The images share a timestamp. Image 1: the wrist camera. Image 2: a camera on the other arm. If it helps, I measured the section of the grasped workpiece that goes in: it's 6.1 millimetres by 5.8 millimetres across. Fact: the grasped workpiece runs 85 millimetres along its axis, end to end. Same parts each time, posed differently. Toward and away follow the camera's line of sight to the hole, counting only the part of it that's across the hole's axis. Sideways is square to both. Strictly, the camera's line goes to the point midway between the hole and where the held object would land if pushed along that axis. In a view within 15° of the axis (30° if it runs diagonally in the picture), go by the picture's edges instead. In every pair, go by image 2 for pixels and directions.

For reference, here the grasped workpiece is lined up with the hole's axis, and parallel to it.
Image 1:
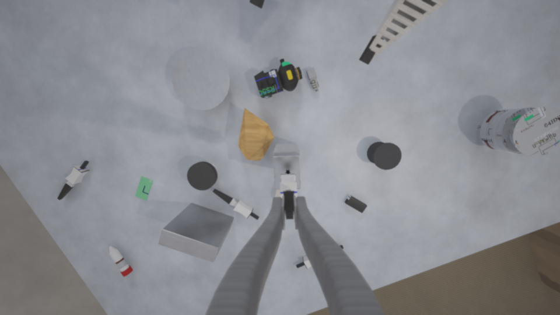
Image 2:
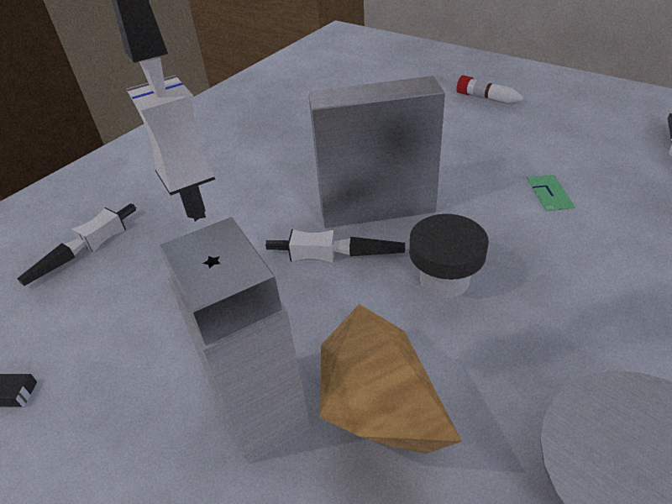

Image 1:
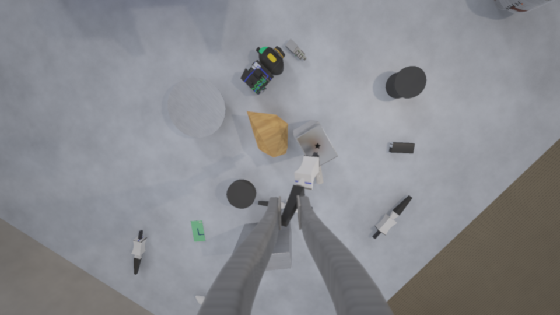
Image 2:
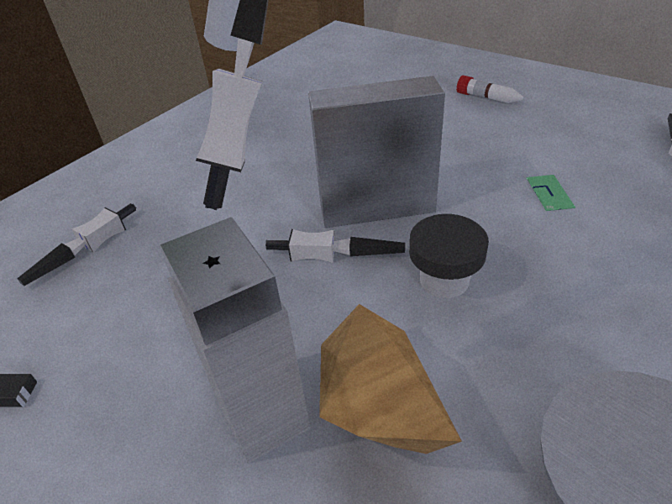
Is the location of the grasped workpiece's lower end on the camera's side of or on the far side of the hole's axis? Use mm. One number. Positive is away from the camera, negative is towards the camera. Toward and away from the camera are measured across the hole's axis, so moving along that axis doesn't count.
3.3

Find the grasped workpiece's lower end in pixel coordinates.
(211, 207)

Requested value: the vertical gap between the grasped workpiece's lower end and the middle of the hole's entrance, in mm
19.7

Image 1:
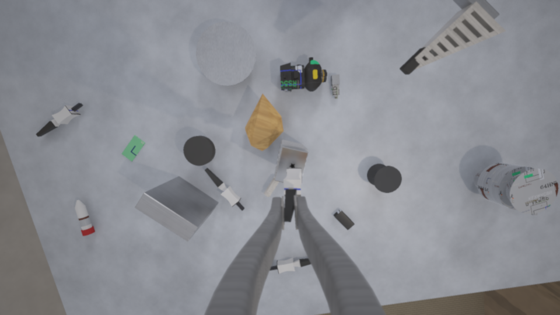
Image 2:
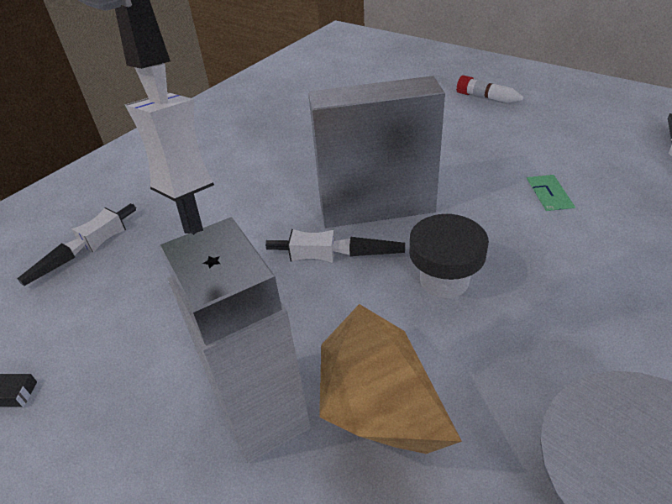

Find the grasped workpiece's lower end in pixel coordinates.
(194, 230)

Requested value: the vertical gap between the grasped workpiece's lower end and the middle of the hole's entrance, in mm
14.7
